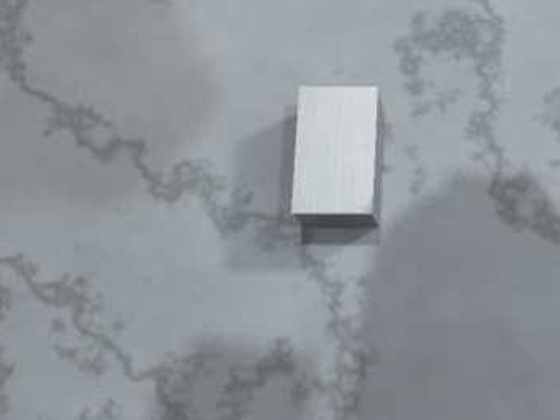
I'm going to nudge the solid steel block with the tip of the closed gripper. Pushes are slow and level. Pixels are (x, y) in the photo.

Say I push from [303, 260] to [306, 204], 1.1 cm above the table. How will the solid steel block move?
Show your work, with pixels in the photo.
In the photo, it goes mostly up.
The center of mass is at [339, 157].
The push's line passes left of the center of mass.
Pushing up, left of the center of mass, turns it clockwise.
Answer: It slides, and turns clockwise by about 10° (seen from above).
